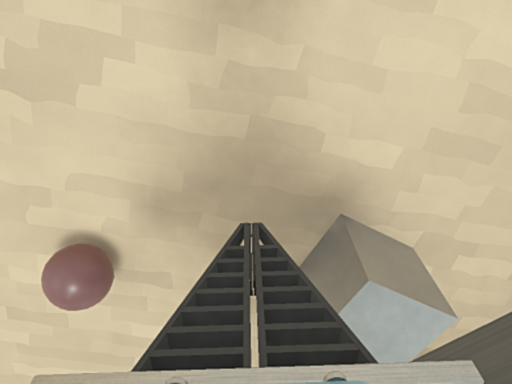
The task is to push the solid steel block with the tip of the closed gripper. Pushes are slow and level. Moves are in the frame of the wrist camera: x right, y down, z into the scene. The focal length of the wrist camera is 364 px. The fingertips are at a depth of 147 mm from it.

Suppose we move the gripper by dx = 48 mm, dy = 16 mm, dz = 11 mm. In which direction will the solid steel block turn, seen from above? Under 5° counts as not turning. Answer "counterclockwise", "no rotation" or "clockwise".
clockwise

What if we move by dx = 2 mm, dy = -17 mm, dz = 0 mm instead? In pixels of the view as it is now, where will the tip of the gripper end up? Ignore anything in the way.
[256, 187]

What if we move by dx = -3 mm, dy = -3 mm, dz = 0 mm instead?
[243, 221]
